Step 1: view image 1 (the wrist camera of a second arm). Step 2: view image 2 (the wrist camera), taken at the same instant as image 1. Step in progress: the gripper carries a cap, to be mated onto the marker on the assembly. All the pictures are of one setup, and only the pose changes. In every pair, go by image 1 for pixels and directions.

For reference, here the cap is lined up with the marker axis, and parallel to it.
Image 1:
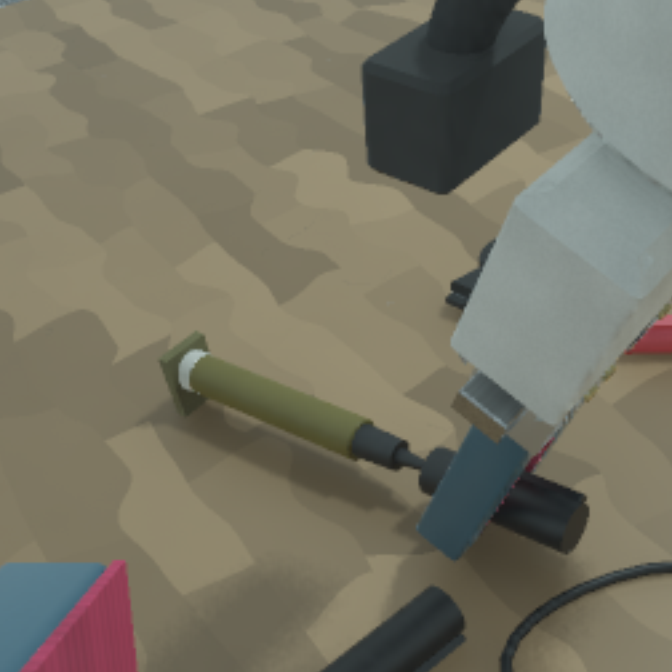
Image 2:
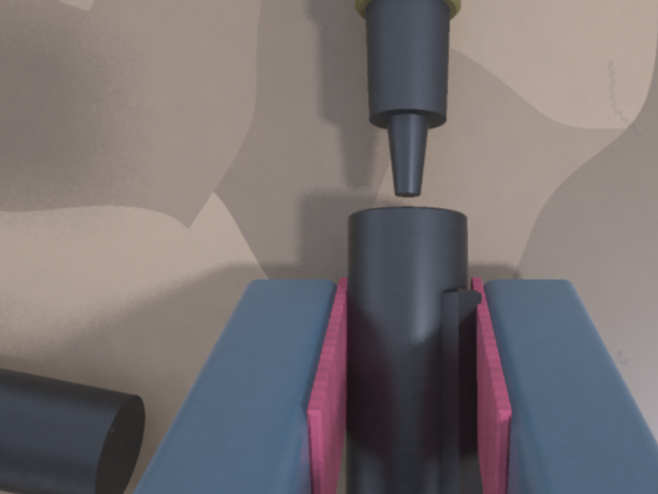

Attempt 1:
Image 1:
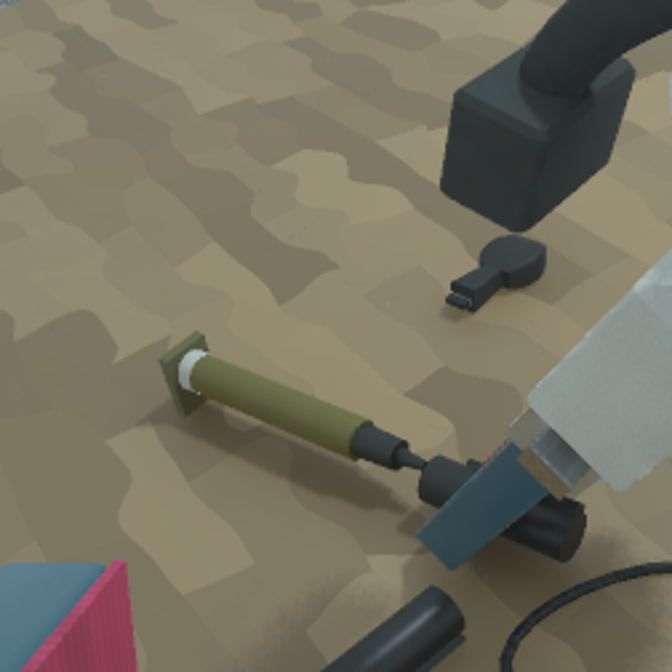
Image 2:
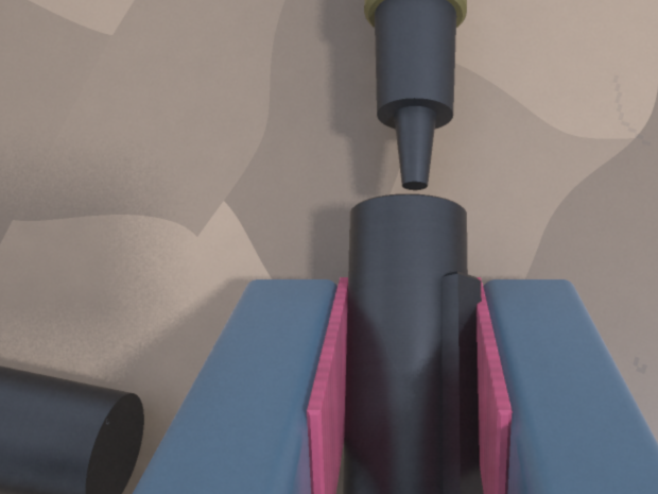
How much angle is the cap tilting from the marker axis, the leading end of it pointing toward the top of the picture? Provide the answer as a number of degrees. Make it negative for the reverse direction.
0.0

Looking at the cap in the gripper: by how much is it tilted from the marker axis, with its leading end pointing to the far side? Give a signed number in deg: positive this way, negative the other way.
0.0

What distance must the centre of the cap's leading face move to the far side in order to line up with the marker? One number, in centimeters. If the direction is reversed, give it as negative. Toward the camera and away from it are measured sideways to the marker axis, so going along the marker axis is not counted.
-0.2

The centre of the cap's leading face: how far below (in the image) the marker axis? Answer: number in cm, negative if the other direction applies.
0.3

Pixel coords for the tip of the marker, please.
[425, 466]

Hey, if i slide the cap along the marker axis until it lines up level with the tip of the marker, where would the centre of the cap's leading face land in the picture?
[424, 475]

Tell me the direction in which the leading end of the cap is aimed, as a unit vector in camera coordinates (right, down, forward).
[-0.80, -0.37, 0.46]

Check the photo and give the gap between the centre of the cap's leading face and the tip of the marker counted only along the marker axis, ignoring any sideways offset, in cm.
0.3 cm

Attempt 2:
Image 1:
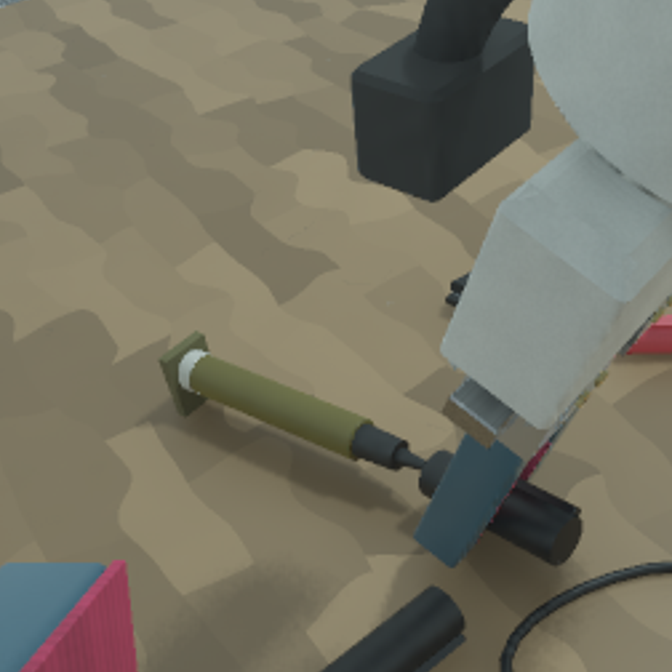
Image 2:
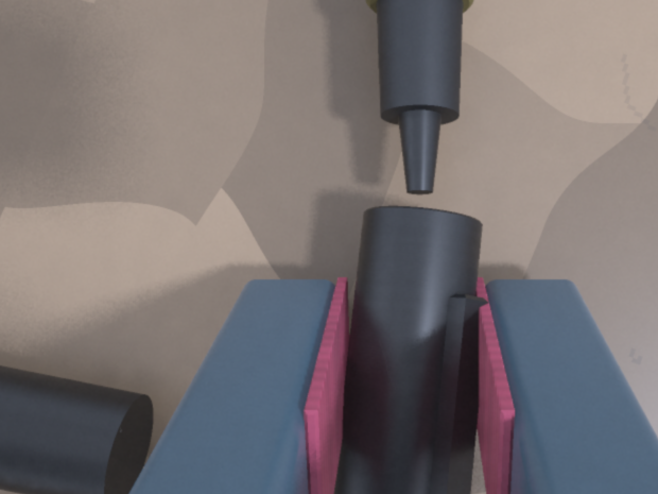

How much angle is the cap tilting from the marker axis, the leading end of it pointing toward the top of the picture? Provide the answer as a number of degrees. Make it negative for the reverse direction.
4.3

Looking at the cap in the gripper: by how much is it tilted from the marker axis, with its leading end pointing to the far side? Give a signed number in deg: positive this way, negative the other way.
4.2

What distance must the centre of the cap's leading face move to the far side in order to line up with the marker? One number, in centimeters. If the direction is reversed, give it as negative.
-0.1

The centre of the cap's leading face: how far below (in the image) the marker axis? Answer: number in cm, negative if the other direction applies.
0.1

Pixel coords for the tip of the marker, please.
[425, 466]

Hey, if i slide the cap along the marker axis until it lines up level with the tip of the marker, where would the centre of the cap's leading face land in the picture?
[427, 469]

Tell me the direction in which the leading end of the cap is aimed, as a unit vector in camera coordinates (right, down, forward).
[-0.74, -0.43, 0.52]

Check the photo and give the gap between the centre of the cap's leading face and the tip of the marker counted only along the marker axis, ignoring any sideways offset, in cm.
0.3 cm

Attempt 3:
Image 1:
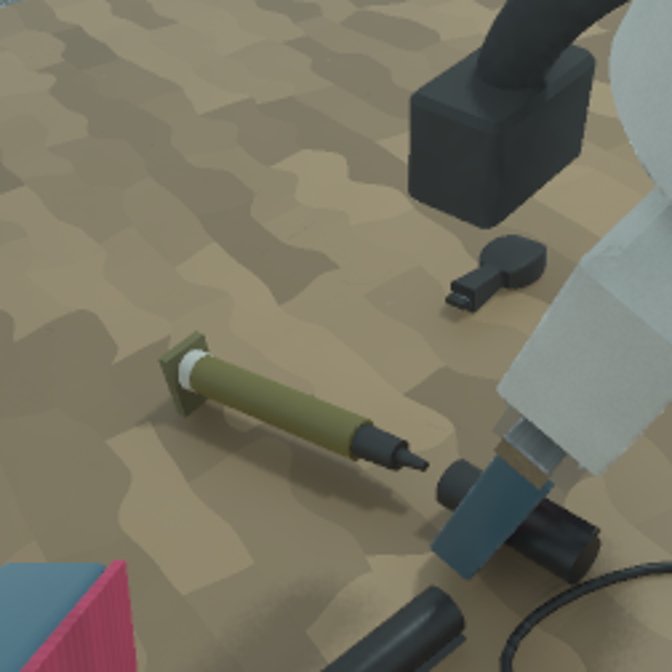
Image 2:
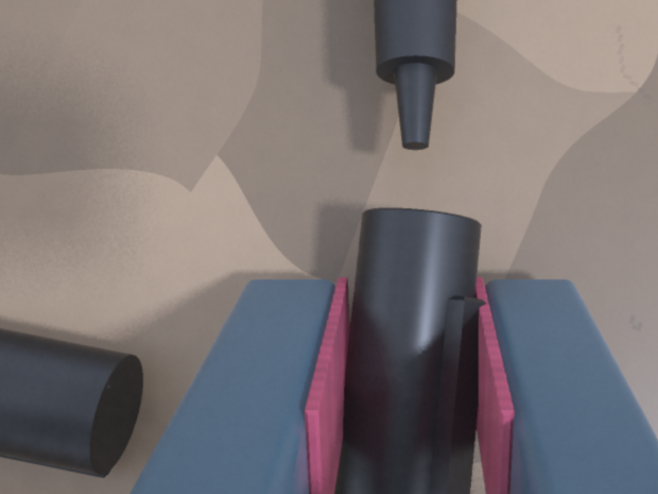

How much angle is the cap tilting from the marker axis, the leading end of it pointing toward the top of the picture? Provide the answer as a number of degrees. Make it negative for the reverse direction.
7.2

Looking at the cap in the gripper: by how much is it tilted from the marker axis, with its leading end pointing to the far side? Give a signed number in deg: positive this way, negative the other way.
0.2

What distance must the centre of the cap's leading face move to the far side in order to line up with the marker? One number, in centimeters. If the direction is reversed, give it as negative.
-0.3

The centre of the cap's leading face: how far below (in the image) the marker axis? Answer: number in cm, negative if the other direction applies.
0.1

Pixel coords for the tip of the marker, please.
[425, 466]

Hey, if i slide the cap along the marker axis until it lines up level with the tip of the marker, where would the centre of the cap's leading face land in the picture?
[428, 471]

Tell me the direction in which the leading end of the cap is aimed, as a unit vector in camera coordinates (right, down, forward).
[-0.75, -0.49, 0.45]

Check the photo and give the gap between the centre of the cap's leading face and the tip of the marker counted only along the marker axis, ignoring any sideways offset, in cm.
0.9 cm

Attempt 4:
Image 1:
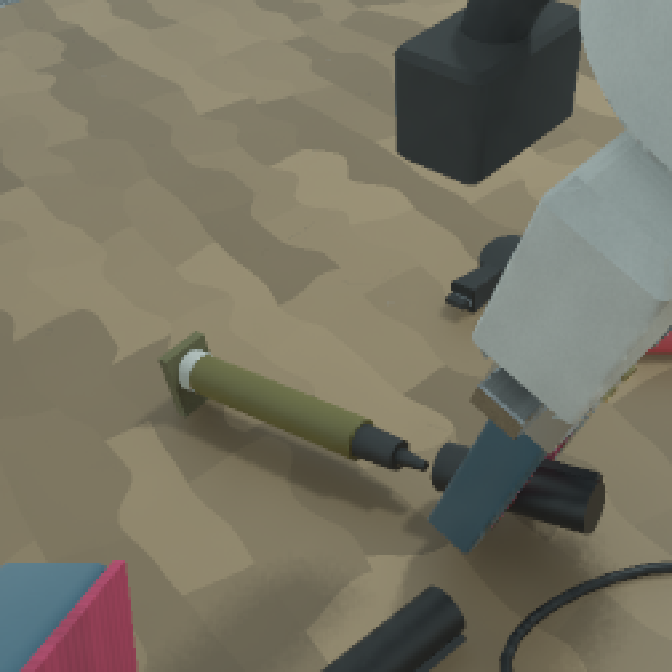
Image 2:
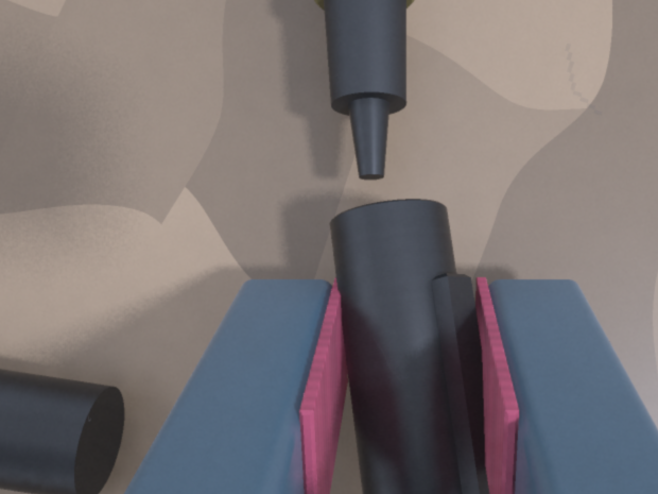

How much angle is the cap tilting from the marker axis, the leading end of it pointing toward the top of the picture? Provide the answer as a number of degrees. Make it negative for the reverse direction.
-6.0

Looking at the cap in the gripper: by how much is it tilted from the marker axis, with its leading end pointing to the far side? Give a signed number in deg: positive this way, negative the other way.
-1.2

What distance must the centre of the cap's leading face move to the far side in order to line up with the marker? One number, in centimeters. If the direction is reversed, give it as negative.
-0.1

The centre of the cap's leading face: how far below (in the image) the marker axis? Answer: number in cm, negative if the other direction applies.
-0.2

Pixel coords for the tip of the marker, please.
[425, 466]

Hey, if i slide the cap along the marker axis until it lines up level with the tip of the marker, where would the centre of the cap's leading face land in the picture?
[429, 460]

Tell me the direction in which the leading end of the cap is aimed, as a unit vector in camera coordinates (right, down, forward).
[-0.85, -0.28, 0.45]

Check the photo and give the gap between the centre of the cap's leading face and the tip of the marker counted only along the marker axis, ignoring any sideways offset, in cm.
0.5 cm
